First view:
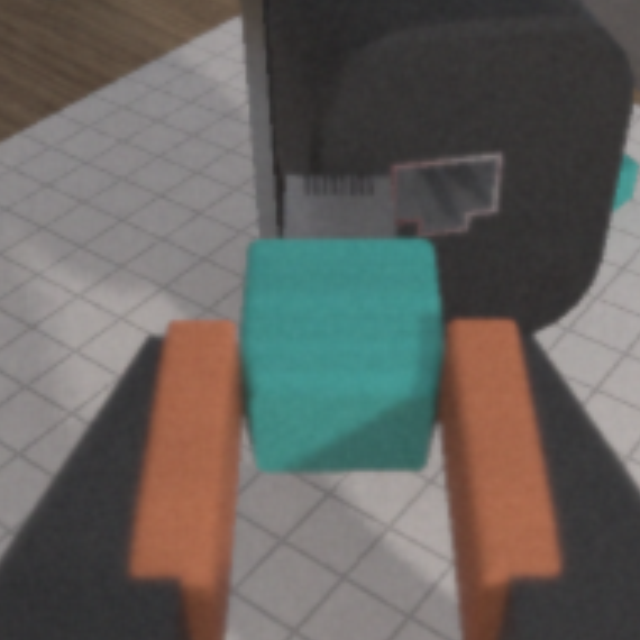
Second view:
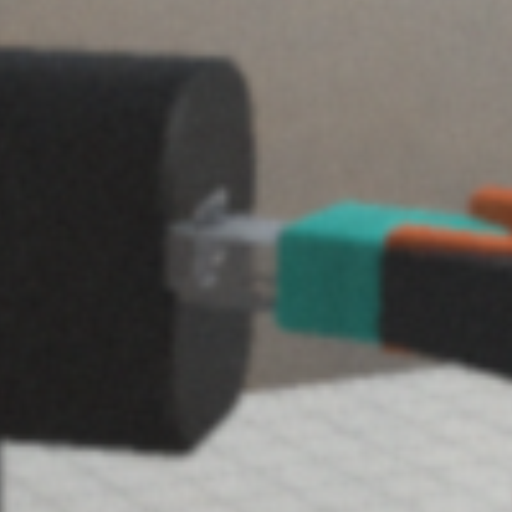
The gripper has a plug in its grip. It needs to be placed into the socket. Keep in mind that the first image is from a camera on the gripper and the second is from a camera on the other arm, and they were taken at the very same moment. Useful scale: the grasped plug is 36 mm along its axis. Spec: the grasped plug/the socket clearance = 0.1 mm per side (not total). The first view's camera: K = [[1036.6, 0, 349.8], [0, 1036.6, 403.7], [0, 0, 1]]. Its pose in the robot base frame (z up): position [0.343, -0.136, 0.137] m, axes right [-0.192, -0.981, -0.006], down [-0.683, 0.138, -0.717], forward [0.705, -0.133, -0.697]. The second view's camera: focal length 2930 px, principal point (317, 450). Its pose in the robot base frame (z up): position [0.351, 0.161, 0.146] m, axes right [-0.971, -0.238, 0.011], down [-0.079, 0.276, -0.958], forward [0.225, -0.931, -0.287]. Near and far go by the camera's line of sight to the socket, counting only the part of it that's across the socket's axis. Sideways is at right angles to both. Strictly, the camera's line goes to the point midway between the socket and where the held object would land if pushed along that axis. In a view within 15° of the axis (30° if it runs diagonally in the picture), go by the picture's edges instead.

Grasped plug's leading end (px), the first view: (338, 199)
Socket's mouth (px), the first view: (445, 189)
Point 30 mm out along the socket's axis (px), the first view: (525, 357)
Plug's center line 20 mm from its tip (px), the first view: (340, 314)
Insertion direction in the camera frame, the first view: [-0.19, -0.68, 0.70]
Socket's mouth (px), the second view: (208, 233)
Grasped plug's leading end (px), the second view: (188, 249)
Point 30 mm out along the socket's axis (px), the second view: (457, 249)
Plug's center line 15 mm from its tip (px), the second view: (308, 264)
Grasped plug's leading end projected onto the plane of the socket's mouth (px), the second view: (178, 248)
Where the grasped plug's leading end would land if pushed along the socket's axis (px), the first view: (336, 194)
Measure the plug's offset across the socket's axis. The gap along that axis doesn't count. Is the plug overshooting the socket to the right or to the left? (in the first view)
left
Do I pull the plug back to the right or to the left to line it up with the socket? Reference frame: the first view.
right
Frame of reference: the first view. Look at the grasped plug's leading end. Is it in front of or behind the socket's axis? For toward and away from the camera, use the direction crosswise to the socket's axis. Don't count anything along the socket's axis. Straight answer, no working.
In front
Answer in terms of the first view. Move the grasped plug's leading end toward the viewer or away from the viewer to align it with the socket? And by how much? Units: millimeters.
5.4 mm away
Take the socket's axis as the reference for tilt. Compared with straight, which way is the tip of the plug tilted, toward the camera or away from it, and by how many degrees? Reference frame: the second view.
Away from the camera, 9.6°
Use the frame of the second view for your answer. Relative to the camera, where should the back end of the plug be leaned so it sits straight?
Away from the camera
